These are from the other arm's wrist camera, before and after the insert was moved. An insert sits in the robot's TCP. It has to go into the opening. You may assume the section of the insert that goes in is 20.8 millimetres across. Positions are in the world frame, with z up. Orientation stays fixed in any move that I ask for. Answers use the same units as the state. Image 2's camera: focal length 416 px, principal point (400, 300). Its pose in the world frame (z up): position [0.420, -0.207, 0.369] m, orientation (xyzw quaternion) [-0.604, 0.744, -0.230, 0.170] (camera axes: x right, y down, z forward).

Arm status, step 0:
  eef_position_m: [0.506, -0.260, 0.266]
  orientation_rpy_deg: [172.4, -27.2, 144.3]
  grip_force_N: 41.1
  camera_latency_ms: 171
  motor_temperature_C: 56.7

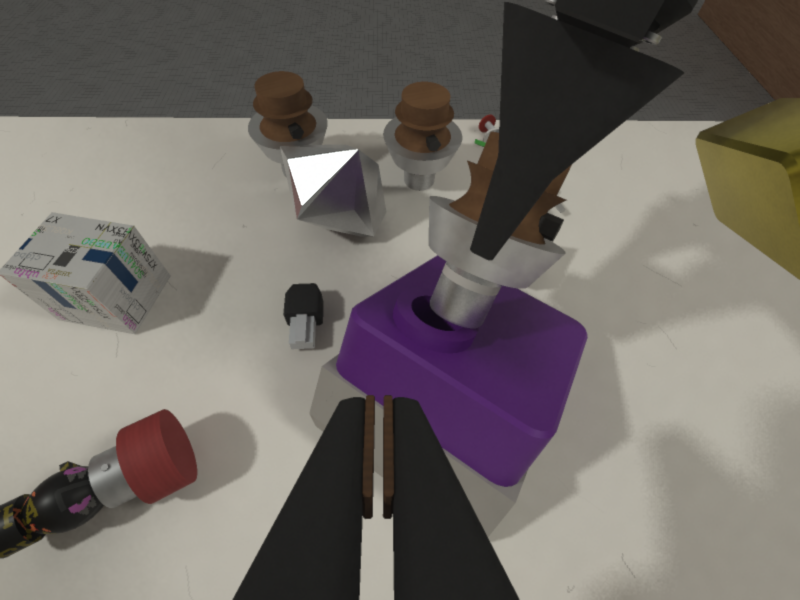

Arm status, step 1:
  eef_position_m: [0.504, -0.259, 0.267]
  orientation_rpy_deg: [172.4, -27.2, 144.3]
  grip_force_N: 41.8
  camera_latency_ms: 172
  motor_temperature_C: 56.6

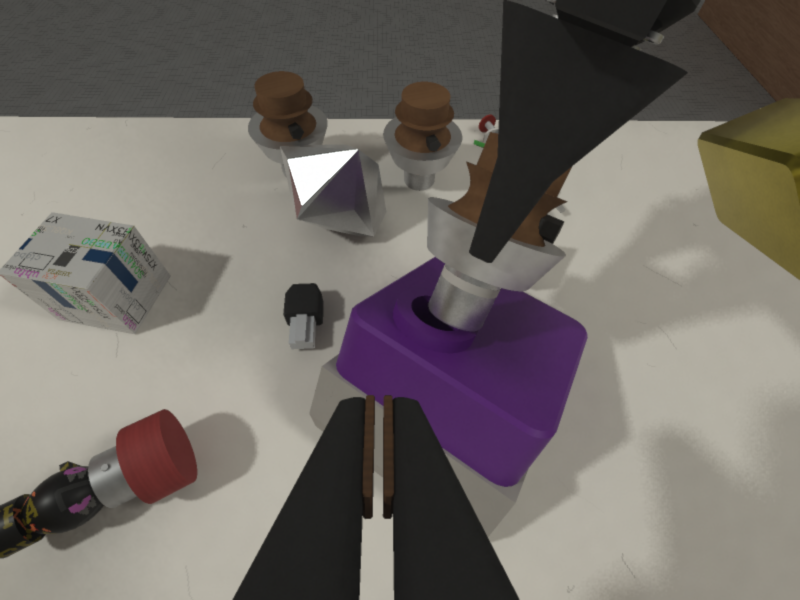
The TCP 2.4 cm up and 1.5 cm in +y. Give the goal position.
[0.504, -0.244, 0.291]
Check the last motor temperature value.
56.6 C
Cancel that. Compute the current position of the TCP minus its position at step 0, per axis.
[-0.002, 0.001, 0.001]
